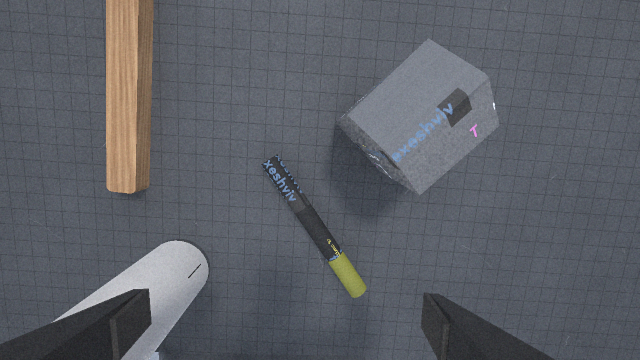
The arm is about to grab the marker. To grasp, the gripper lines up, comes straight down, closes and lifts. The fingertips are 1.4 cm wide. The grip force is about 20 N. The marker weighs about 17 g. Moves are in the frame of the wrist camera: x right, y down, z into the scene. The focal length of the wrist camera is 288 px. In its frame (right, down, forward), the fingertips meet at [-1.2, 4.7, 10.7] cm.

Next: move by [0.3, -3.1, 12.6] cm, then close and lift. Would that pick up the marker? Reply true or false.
false
